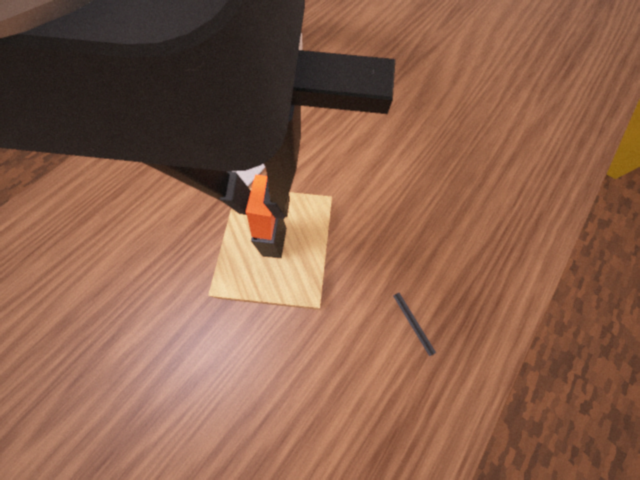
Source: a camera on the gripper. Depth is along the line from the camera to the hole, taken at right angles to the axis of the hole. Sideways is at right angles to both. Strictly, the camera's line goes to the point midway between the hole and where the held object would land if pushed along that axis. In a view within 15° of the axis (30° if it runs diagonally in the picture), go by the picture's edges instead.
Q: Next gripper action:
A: Swing the held part's tail end 9° left and 5° away from the camera, pivoting on its leading end. Then push it straight in.
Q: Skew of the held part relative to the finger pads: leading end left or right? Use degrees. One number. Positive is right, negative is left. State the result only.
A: -10
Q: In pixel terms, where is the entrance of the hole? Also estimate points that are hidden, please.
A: (265, 224)
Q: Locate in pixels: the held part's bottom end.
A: (264, 222)
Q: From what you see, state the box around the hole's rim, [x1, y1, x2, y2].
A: [252, 207, 278, 241]
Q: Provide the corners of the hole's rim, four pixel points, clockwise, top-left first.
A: (259, 207), (278, 209), (272, 241), (252, 239)
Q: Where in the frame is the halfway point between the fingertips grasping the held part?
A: (263, 204)
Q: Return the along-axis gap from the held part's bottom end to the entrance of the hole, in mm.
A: 4 mm
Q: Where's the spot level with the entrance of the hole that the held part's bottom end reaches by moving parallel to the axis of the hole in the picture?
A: (265, 224)
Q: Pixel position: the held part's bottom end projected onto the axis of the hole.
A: (264, 222)
